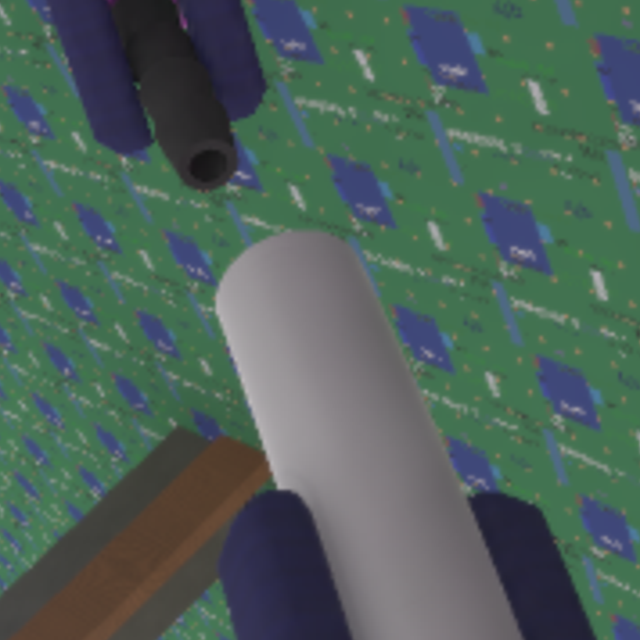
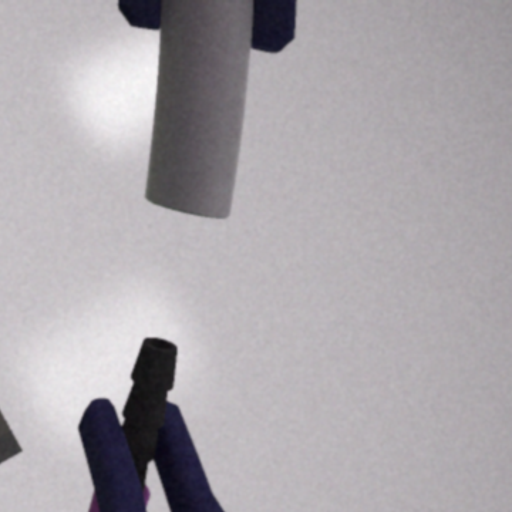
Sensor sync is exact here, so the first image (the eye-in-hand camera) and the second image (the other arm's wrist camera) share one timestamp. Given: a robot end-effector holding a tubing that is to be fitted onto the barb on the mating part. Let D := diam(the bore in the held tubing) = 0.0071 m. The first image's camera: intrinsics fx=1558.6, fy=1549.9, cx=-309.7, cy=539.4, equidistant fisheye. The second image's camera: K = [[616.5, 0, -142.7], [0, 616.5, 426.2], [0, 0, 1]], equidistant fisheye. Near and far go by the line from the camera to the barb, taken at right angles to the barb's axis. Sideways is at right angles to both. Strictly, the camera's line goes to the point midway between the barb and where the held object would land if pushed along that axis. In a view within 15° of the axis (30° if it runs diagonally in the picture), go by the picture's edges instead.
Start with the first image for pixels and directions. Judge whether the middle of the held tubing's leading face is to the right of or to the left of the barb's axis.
right

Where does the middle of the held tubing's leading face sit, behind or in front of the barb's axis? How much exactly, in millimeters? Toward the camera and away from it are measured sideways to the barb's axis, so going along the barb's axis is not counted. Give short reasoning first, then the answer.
The first image: leading end at [289, 288], barb at [208, 165]
The second image: leading end at [187, 207], barb at [160, 344]
Let g be the gap along the axis, d the offset away from the first image's camera, and s the offset to the right in the first image
s ≈ 2.1 mm
In the first image it looks 10.2 mm out along the axis: 0.63 g + 0.78 d - 0.01 s = 10.2
In the second image it looks 17.4 mm out along the axis: 0.94 g + 0.28 d - 0.21 s = 17.4
Solving: g = 19.9 mm, d = -2.9 mm
Answer: in front, 2.9 mm

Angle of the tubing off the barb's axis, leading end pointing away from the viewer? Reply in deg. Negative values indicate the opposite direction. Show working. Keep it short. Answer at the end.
If it were straight, the tubing would be seen about 44° from end-on
It's seen about 44° from end-on
Its rear end leans 44 - 44 = 0°
Answer: 0
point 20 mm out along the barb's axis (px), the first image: [274, 326]
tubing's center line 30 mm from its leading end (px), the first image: [416, 621]
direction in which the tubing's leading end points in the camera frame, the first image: [0.00, -0.76, 0.66]
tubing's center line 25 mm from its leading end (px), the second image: [206, 9]
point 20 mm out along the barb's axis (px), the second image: [186, 203]
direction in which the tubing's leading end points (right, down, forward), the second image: [0.00, 0.85, 0.52]
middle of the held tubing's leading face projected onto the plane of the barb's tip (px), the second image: [159, 353]
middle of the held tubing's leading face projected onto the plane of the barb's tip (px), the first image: [220, 129]

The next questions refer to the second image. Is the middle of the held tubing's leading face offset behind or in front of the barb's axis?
in front

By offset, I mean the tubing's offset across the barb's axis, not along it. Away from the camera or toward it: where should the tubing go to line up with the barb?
Away from it
